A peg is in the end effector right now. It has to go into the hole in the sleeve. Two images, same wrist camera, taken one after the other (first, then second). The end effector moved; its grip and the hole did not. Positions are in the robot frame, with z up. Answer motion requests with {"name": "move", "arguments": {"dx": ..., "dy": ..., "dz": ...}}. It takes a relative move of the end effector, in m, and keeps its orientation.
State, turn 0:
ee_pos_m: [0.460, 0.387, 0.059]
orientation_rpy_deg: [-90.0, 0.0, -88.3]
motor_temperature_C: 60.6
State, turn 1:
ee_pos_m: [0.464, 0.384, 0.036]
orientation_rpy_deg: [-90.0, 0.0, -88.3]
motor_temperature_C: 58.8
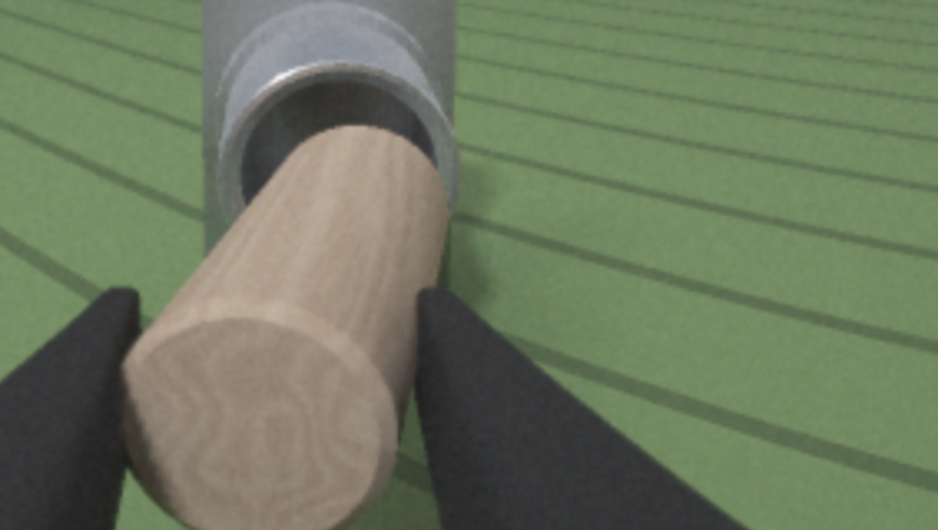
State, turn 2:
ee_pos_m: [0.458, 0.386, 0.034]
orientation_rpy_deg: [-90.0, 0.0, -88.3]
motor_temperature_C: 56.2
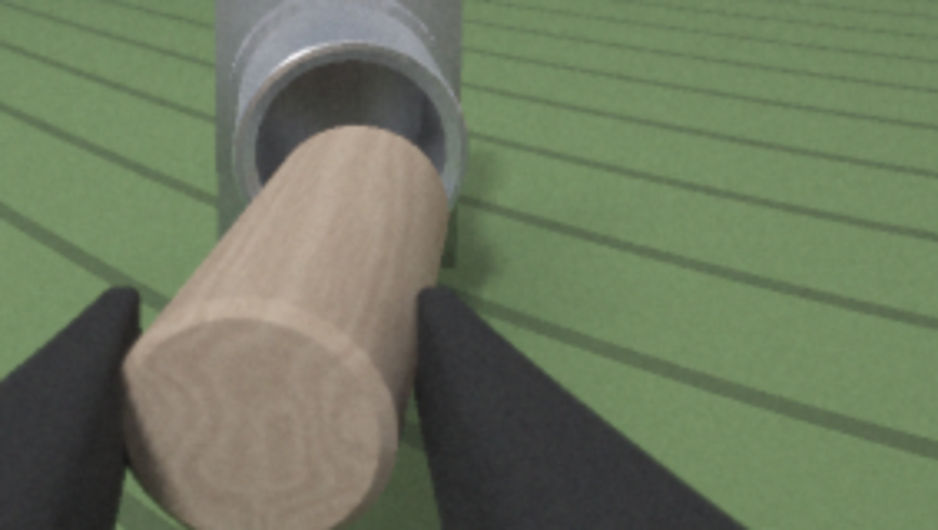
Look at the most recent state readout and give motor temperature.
56.2 C

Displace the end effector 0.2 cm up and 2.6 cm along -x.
{"name": "move", "arguments": {"dx": -0.026, "dy": 0.000, "dz": 0.002}}

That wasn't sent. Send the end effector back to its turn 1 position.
{"name": "move", "arguments": {"dx": 0.006, "dy": -0.002, "dz": 0.002}}
